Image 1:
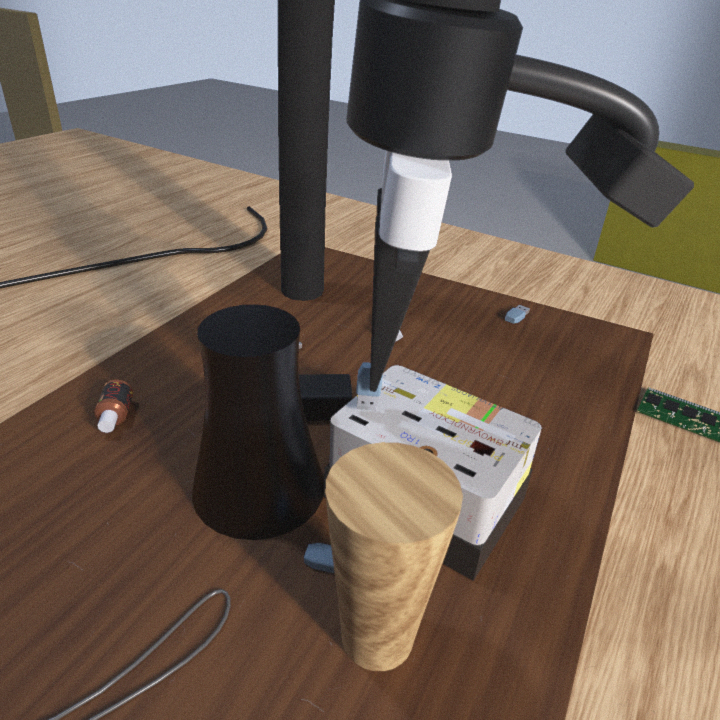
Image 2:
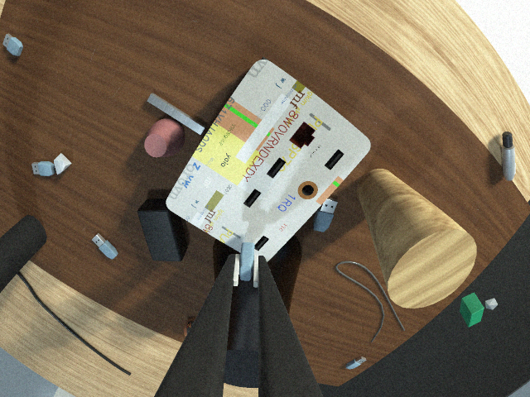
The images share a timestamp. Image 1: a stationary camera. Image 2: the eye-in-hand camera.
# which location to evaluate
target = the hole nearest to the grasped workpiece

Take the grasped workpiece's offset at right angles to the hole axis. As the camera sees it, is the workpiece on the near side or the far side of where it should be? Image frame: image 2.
the near side
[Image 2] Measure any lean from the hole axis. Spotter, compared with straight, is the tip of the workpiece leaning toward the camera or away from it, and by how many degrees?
Away from the camera, 2°
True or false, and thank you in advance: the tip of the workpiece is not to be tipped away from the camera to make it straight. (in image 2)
True
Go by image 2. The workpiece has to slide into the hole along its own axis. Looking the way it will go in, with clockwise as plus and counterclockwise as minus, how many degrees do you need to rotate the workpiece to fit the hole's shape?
+32°
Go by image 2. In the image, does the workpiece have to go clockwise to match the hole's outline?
Yes.
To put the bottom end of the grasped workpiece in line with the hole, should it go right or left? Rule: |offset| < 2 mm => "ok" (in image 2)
Right
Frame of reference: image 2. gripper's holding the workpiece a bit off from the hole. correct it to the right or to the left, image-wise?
to the right
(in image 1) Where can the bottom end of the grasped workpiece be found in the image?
(366, 407)
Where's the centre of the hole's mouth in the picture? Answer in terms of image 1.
(358, 420)
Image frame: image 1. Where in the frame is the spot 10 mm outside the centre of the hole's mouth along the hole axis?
(359, 407)
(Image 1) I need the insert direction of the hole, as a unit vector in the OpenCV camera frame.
[-0.05, 0.83, 0.56]
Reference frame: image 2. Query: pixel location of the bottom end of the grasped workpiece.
(248, 240)
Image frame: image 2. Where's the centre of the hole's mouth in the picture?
(260, 243)
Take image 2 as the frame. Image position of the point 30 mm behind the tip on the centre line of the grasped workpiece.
(245, 271)
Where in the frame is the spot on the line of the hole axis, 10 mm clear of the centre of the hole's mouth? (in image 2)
(260, 253)
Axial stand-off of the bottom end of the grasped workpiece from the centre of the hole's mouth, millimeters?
3.9 mm
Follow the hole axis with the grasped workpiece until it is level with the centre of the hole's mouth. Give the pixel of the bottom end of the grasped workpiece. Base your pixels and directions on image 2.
(249, 237)
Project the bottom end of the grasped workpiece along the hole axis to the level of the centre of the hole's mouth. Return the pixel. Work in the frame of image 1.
(366, 412)
